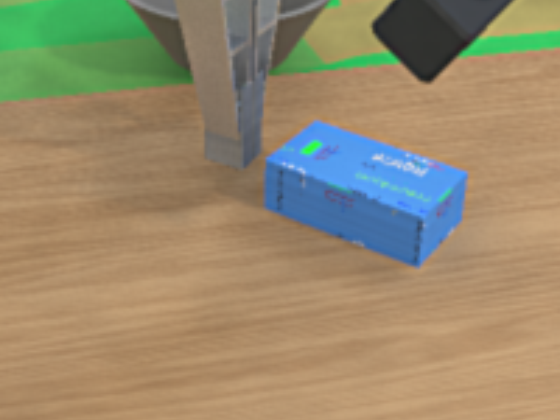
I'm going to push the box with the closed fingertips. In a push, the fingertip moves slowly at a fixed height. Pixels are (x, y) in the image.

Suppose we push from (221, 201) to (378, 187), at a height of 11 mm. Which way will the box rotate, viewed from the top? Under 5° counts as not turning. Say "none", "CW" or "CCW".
CW
